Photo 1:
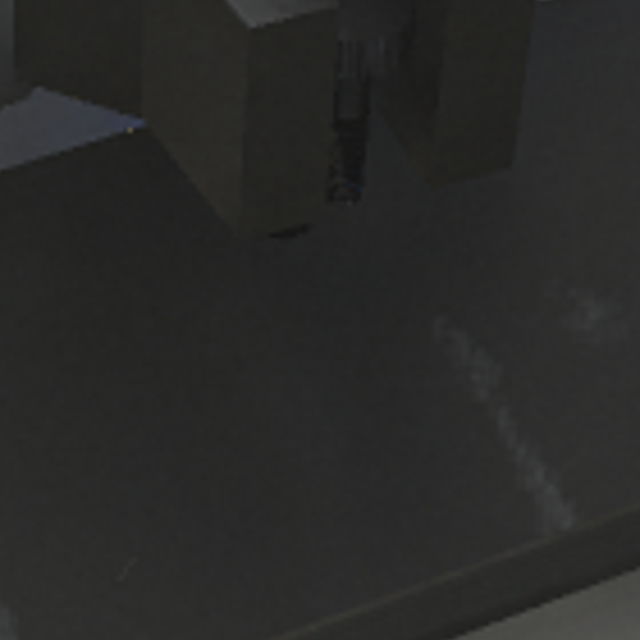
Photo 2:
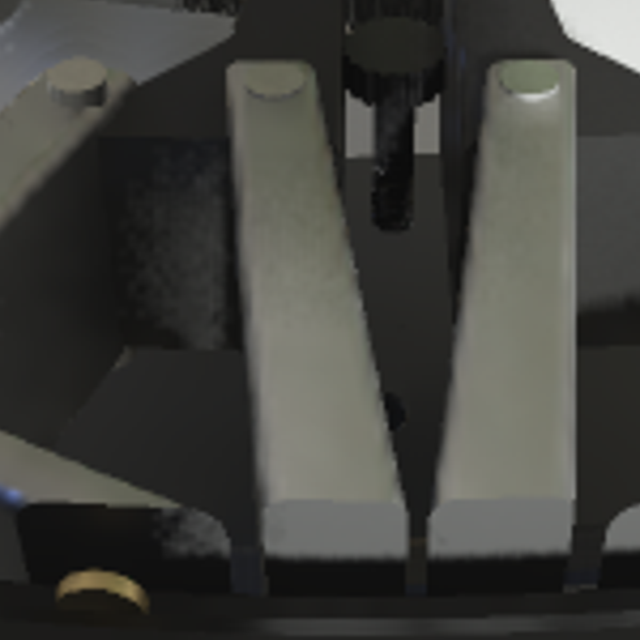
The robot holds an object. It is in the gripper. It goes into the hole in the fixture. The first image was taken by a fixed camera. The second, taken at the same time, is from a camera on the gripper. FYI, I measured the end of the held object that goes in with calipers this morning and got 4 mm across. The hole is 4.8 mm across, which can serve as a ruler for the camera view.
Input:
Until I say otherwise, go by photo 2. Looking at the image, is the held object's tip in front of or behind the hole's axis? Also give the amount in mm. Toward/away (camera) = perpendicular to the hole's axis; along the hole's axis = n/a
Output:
12.1 mm behind

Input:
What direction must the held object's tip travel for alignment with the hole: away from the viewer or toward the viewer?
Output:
Toward

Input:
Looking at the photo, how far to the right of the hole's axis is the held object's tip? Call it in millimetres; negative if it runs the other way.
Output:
0.8

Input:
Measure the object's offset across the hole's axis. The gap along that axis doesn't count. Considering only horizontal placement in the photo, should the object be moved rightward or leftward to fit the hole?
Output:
It should be moved leftward.
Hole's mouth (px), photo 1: (283, 217)
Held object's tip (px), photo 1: (338, 192)
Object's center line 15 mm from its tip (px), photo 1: (349, 57)
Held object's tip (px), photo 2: (392, 221)
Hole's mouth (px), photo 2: (381, 412)
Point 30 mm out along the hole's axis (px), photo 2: (384, 175)
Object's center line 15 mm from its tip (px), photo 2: (394, 97)
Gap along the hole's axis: 14.5 mm
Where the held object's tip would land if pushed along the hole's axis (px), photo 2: (390, 327)
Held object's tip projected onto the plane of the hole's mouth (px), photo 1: (328, 312)

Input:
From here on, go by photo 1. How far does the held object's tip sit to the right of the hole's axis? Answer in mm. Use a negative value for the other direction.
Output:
4.5

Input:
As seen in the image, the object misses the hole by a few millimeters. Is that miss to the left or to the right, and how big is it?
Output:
To the right, 4.5 mm
